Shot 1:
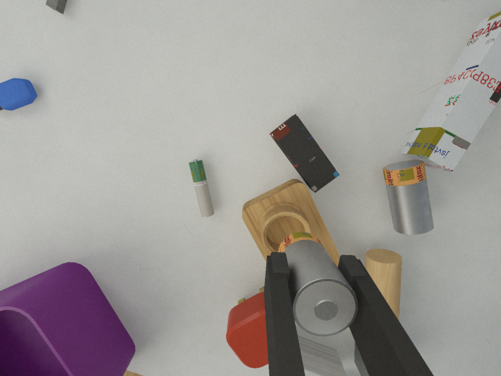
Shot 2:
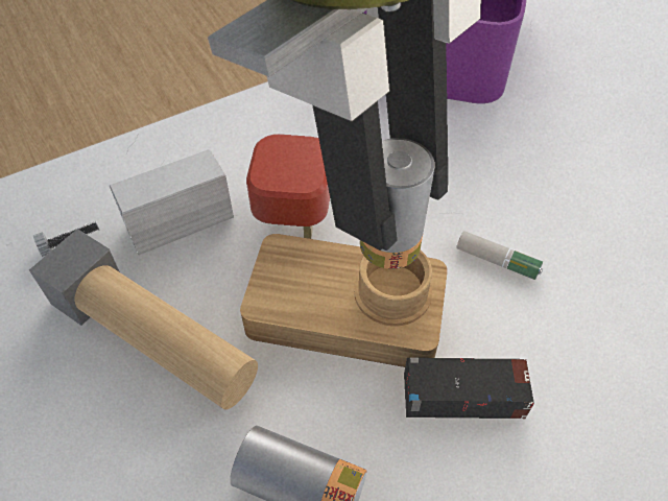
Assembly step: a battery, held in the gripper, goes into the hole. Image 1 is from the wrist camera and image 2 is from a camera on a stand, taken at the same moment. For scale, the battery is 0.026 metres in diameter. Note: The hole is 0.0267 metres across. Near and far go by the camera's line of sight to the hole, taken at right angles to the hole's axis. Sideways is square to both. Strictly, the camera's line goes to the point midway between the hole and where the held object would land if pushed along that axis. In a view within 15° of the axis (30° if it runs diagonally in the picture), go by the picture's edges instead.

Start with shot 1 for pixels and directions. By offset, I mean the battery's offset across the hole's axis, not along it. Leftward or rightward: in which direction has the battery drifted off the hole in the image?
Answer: Rightward
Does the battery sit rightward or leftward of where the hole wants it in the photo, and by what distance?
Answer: Rightward, 3.9 mm
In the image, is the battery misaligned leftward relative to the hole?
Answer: No
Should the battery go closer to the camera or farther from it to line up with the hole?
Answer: Closer
